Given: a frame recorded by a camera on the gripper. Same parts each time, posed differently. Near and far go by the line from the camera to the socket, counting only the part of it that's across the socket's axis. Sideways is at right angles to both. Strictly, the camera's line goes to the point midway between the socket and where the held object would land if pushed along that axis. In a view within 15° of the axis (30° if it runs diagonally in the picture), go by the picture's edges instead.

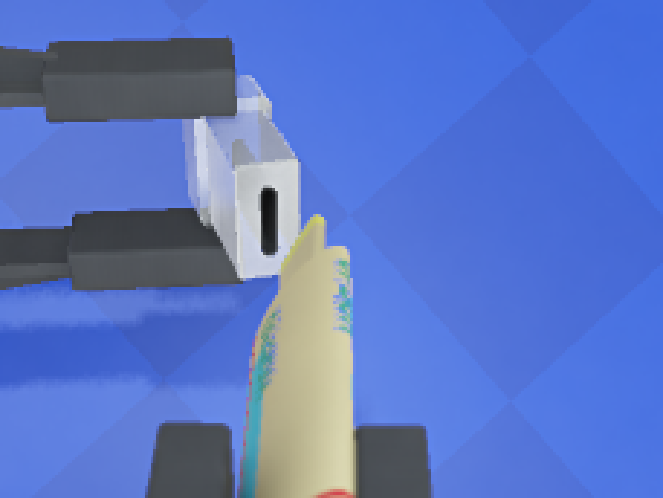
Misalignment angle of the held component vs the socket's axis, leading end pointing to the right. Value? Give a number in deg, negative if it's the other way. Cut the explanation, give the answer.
16

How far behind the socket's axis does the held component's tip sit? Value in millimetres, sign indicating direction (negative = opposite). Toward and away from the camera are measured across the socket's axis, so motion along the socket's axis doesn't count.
-1.5

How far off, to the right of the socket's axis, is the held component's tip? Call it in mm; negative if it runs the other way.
2.8
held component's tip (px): (302, 241)
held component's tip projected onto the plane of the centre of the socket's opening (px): (280, 205)

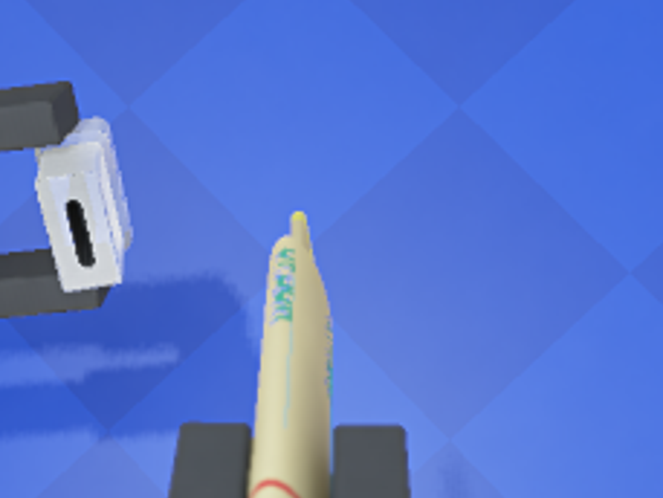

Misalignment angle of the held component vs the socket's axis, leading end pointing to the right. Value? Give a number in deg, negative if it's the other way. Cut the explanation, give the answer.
10

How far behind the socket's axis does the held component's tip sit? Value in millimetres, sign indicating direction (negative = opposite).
-2.8

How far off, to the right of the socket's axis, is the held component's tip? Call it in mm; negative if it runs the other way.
34.1
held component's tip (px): (304, 241)
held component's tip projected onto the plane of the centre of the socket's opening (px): (282, 191)

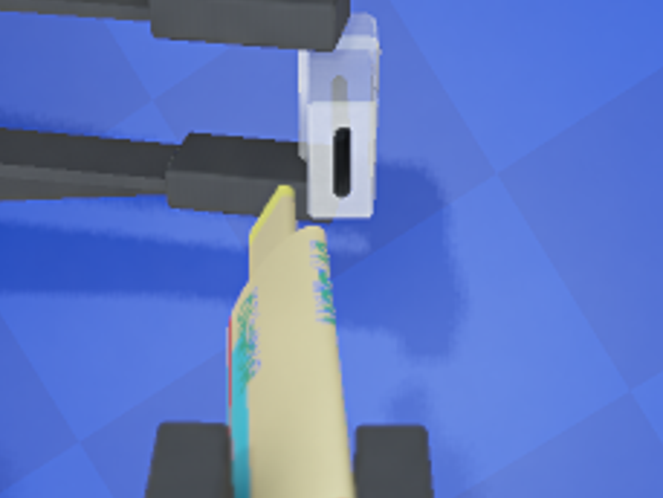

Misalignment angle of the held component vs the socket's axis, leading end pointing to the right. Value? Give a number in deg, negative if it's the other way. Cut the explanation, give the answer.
-3

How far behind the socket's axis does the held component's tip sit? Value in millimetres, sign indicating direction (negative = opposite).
-0.5

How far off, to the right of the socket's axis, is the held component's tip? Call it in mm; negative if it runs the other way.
-10.8
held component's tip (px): (270, 211)
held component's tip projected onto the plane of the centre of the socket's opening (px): (272, 161)

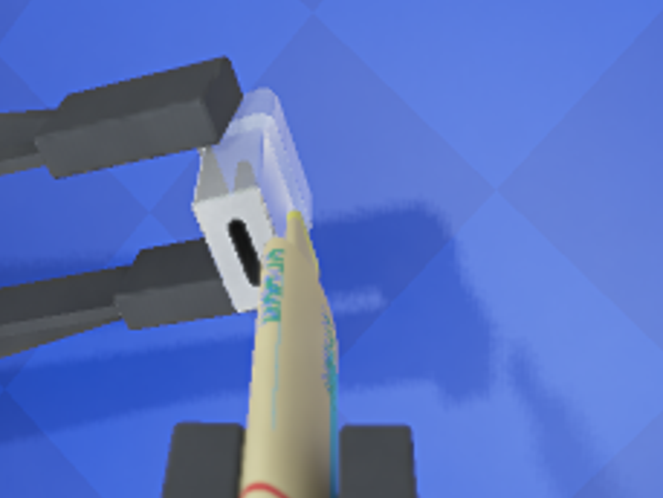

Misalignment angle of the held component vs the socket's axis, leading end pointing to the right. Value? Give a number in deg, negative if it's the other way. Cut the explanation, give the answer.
0

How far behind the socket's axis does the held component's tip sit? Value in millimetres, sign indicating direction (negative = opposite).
-3.3

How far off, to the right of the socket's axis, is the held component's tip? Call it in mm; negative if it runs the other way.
8.1
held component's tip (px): (303, 238)
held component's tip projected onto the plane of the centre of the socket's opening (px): (303, 238)

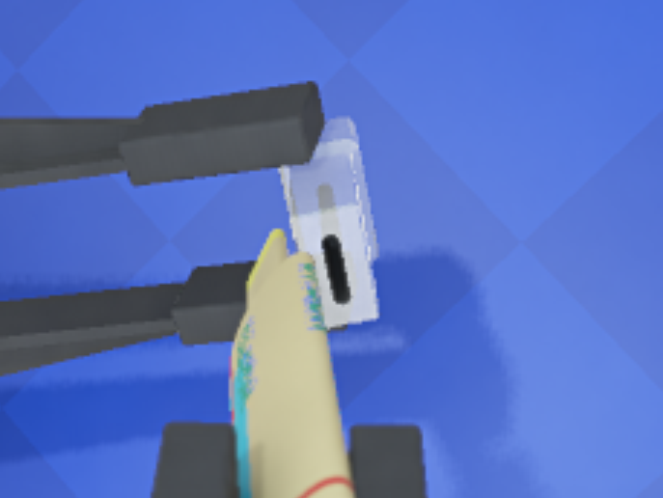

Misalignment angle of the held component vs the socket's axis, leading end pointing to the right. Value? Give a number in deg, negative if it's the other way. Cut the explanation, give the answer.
-2

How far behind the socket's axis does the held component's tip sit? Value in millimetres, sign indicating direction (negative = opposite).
-2.8

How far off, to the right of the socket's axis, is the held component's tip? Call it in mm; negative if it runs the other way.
-10.4
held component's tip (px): (265, 257)
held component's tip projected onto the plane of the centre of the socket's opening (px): (265, 256)

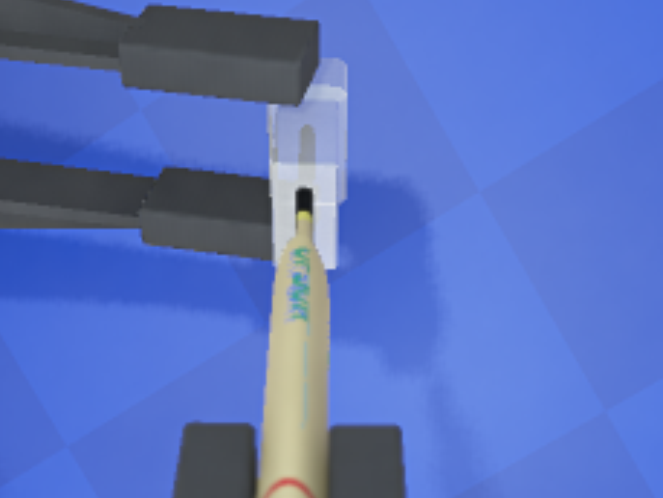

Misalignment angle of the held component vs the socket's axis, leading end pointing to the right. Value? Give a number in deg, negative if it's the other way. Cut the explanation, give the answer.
0

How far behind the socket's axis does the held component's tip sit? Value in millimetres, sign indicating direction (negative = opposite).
-4.6

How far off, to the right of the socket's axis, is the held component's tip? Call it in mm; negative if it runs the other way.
0.1
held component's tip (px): (304, 241)
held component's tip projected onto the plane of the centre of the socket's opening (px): (306, 193)

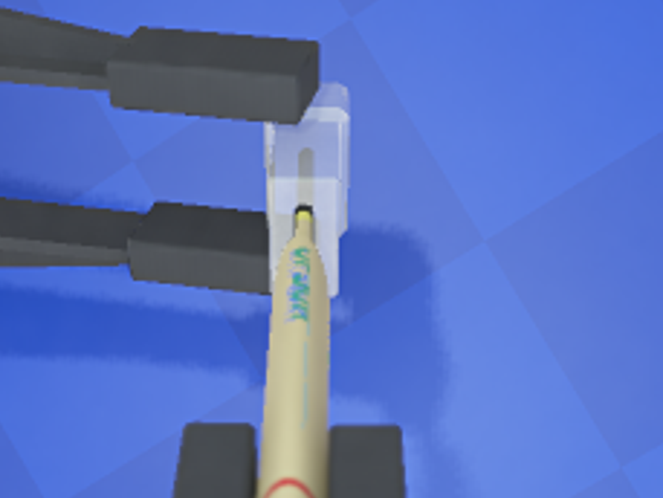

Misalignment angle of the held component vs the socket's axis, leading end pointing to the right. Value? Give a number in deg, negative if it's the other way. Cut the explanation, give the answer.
0

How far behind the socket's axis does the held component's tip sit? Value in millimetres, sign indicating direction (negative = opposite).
0.0

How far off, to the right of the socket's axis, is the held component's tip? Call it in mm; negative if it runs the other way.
0.0
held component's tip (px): (304, 241)
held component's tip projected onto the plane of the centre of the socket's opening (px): (304, 240)

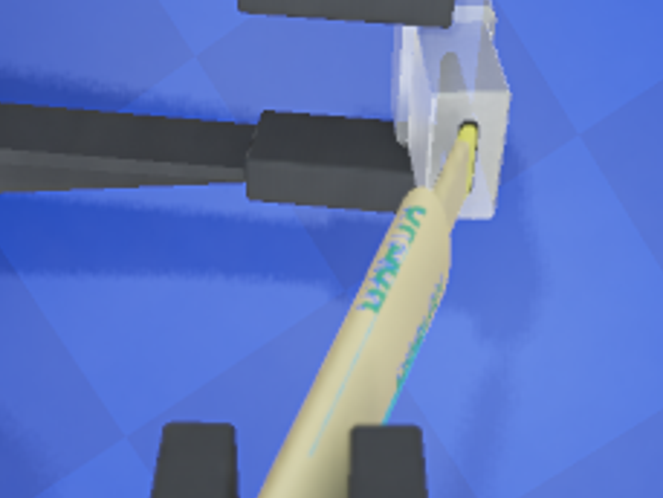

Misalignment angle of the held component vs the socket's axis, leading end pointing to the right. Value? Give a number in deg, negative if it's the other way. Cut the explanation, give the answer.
27

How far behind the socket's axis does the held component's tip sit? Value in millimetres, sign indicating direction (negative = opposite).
-1.4

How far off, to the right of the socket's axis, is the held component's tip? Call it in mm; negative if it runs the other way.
0.5
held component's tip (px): (467, 155)
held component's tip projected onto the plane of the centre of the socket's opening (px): (466, 150)
